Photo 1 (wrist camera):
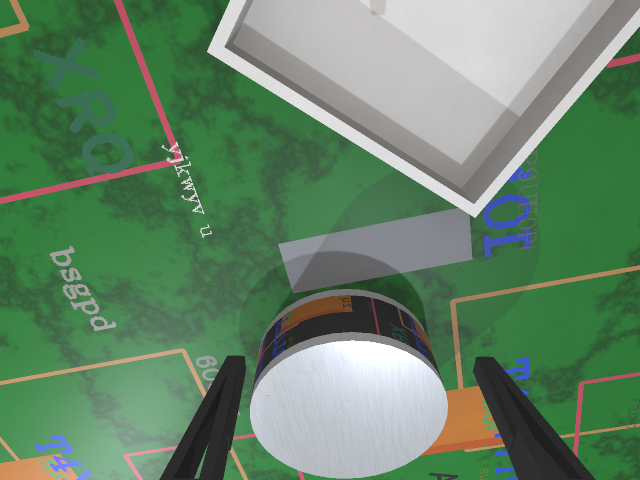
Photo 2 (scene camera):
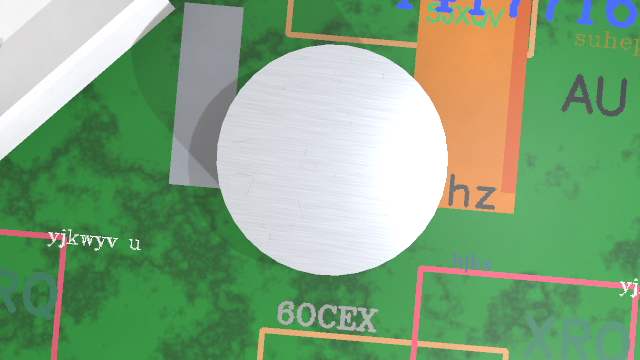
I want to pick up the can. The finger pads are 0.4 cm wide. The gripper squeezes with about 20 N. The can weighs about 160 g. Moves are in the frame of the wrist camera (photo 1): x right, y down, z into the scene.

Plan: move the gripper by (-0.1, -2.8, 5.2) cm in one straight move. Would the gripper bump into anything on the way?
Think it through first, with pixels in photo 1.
Path of the gripper's tip: (360, 363) to (344, 234)
Height above the table: 9.6 cm to 3.7 cm
Nothing is in the way.
Answer: No.

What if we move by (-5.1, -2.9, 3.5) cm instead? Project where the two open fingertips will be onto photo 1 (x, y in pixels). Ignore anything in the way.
(92, 228) and (258, 229)

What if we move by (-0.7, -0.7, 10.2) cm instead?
(269, 281) and (377, 282)
